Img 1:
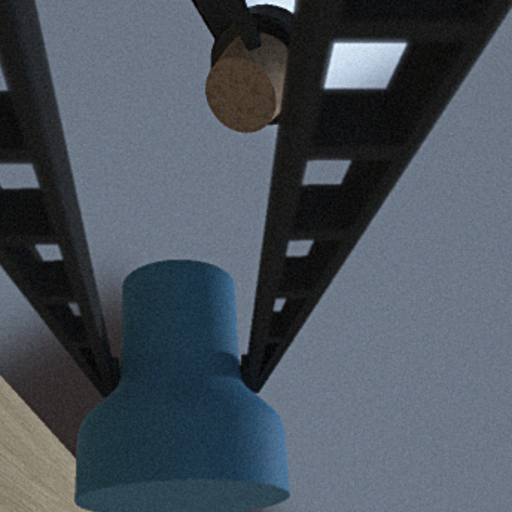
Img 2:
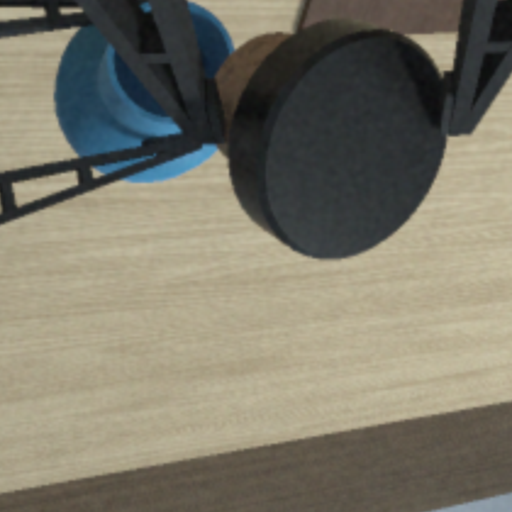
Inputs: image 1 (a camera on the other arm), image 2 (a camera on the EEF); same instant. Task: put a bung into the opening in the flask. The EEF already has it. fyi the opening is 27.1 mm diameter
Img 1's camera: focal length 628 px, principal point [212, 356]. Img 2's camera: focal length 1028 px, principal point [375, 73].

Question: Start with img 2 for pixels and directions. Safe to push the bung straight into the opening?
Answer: Not yet. Tilt the bung's back end 21° left and 23° up in the image, pivoting on its leading end. Shift the bung 7.1 mm left and 19.4 mm up in the image. Then slide it straight in.
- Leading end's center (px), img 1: [240, 97]
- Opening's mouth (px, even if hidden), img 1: [178, 288]
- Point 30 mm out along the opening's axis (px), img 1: [176, 196]
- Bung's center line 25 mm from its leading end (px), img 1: [268, 63]
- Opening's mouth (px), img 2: [173, 60]
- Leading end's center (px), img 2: [269, 101]
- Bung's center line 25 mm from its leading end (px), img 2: [357, 146]
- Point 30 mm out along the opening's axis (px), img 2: [193, 34]
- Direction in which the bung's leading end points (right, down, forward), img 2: [-0.61, -0.25, 0.75]
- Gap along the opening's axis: 69.4 mm
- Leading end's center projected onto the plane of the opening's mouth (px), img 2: [200, 143]
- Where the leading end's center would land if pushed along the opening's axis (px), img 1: [254, 291]

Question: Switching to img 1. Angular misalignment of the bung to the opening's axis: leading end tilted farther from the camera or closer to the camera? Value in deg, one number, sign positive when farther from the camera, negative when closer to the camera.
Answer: -18

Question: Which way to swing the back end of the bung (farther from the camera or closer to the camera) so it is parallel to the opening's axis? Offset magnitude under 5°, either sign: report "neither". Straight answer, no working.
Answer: Closer

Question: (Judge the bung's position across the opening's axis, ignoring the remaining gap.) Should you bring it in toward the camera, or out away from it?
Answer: In toward the camera

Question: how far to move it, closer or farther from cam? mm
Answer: closer, 3.6 mm
